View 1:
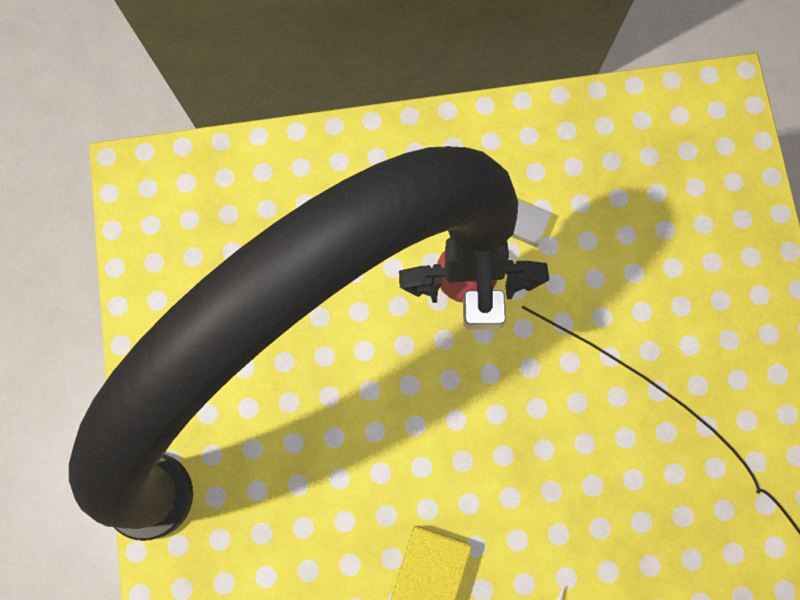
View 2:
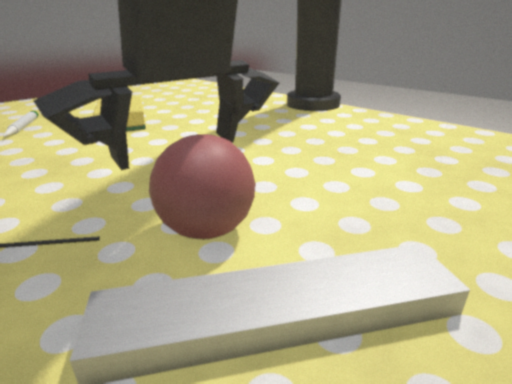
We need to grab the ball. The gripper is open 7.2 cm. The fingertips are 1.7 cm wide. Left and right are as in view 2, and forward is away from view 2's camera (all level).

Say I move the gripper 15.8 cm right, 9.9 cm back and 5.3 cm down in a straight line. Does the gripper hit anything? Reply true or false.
true
